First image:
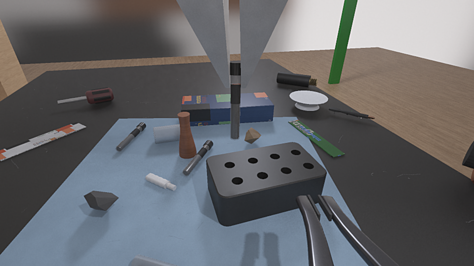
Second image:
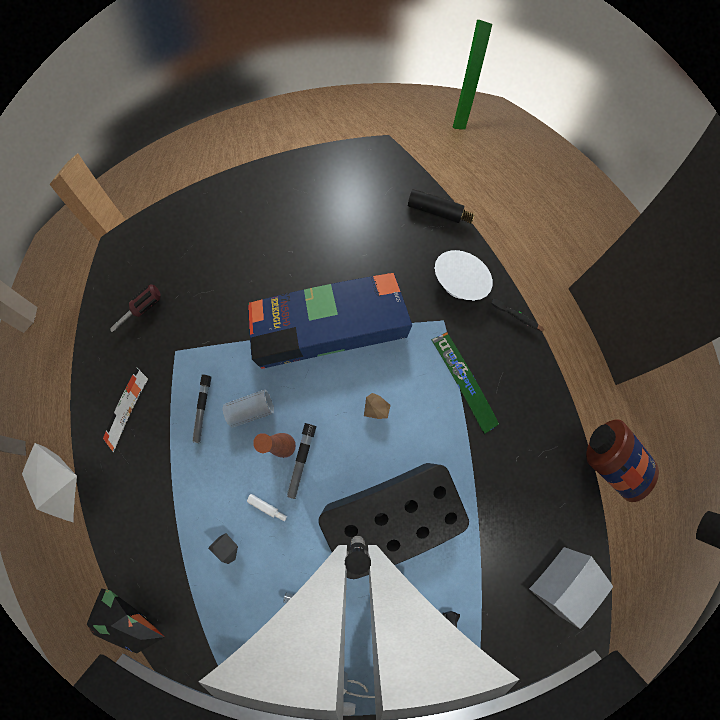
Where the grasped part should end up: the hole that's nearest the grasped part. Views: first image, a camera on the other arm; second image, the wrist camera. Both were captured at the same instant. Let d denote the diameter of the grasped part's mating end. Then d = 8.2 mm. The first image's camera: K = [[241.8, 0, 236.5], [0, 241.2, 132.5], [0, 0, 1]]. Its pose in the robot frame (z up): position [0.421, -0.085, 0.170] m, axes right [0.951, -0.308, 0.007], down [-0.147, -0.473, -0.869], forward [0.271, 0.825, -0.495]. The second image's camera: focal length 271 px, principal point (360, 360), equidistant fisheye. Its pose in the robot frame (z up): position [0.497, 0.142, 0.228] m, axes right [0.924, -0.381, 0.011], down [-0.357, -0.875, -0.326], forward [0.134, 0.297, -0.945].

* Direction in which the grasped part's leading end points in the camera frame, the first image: [-0.02, 0.95, 0.31]
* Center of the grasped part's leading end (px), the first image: (234, 138)
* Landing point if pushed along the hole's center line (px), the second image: (357, 529)

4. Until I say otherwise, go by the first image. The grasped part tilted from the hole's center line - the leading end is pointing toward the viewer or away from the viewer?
Toward

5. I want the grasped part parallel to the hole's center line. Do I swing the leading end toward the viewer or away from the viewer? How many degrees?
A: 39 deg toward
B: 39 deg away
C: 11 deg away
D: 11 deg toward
C
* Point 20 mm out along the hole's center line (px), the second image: (350, 539)
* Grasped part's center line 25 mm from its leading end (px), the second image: (357, 548)
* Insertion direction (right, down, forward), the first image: [-0.01, 0.87, 0.50]
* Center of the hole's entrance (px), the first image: (229, 165)
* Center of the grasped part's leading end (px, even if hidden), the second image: (357, 541)
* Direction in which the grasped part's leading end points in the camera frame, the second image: [-0.01, 0.51, 0.86]

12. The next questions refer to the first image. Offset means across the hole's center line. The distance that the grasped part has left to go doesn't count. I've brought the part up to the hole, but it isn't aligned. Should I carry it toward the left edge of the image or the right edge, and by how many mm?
The left edge, 4.6 mm

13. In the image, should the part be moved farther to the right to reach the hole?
No
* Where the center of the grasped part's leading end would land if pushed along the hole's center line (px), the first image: (234, 164)
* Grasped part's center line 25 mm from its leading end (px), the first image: (235, 110)
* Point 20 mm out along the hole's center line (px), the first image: (229, 146)
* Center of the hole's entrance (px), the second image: (351, 531)

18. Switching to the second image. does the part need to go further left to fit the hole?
yes

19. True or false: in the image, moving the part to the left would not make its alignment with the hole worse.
True
